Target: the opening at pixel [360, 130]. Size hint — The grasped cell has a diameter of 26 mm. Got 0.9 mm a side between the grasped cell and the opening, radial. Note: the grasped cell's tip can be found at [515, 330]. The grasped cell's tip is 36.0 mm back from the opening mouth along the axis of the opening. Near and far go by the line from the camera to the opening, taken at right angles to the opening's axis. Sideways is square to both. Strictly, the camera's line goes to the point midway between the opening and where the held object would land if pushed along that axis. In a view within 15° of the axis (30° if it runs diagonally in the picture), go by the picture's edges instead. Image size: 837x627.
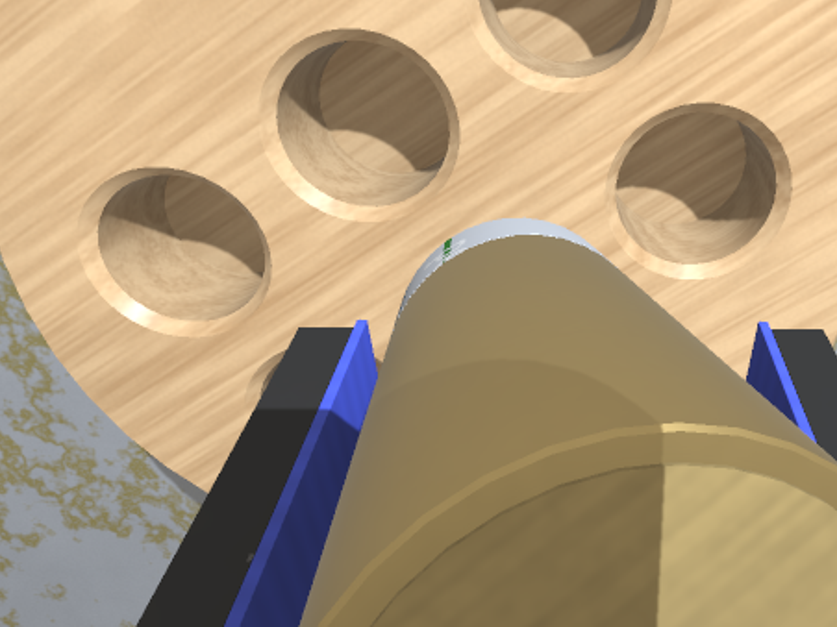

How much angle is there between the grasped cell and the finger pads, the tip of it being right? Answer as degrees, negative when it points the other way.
-10
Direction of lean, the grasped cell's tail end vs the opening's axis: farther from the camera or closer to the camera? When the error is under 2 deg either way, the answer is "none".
closer
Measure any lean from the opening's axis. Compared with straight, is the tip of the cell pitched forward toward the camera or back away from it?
The tip is pitched back away from the camera.
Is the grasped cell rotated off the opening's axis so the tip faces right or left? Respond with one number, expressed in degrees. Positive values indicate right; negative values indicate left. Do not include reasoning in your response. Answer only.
-1
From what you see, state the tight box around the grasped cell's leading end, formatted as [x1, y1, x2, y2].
[396, 217, 625, 439]
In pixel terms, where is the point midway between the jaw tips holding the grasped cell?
[563, 406]
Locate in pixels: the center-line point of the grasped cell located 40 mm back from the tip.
[586, 580]
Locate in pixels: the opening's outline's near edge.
[398, 55]
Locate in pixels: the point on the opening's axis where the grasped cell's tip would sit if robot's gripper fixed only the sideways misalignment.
[254, 213]
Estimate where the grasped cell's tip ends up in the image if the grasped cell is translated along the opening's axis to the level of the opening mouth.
[530, 213]
